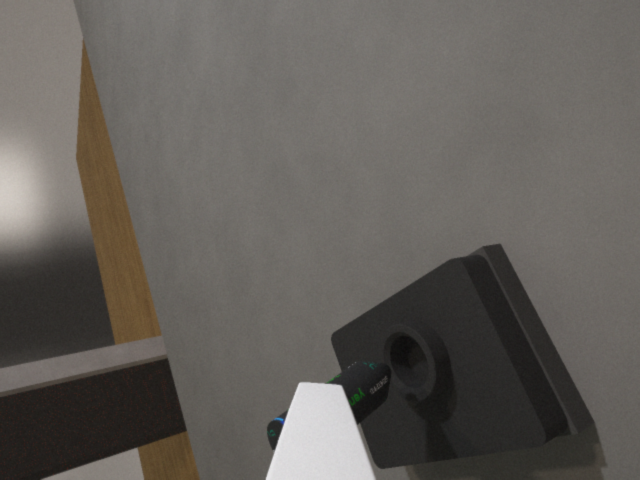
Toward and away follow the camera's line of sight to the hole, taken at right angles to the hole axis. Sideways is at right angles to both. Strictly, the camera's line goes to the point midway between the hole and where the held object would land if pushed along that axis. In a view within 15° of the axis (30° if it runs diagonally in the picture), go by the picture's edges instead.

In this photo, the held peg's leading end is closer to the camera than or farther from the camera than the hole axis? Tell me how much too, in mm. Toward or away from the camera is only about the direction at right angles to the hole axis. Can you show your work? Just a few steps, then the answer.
Tip at (385, 369), hole at (404, 363)
Gap along the axis ≈ 10.5 mm
Pushed straight in, it lands at (404, 363)
Its miss has a component of 0.5 px farther from the camera
Scale that way ≈ 1.63 px/mm
Offset = 0.5 / 1.63 = 0.3 mm
Final answer: Farther, 0.3 mm

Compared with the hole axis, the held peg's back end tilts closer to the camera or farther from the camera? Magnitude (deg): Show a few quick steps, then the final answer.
Tip at (385, 369)
20 mm back along its center line: (352, 394)
If it were straight, that would be at (345, 383)
The difference has a component of 1.8 px closer to the camera
At about 1.53 px/mm, that's 1.8 / 1.53 = 1.2 mm
Its back end leans asin(1.2 / 20) = 3° that way, so its tip points farther from the camera
Final answer: Closer, 3°

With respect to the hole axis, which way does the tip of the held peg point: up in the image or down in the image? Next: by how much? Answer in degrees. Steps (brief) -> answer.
Tip at (385, 369)
20 mm back along its center line: (352, 394)
If it were straight, that would be at (345, 383)
The difference has a component of 13.2 px down in the image
At about 2.86 px/mm, that's 13.2 / 2.86 = 4.6 mm
Its back end leans asin(4.6 / 20) = 13° that way, so its tip points up in the image
Final answer: Up, 13°

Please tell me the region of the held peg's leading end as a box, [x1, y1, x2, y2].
[379, 363, 391, 376]

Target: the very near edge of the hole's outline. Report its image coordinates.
(422, 357)

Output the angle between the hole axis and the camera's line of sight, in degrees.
48°

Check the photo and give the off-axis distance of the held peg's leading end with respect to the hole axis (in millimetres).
0.3 mm
